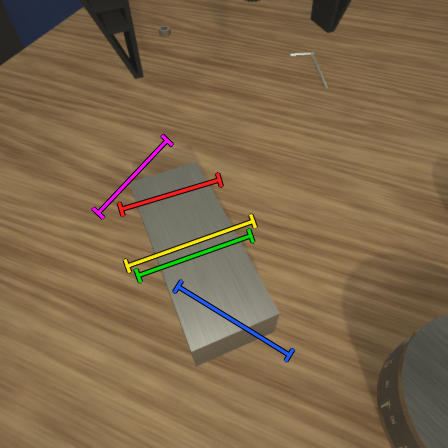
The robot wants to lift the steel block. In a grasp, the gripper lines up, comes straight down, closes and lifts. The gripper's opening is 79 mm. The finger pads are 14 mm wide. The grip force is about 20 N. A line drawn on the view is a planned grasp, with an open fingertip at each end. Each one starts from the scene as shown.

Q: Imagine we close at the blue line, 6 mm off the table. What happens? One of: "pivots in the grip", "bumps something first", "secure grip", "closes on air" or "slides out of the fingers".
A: bumps something first

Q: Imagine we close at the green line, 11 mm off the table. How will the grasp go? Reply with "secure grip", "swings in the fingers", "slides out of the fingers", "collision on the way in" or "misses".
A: secure grip

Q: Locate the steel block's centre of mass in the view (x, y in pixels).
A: [196, 251]
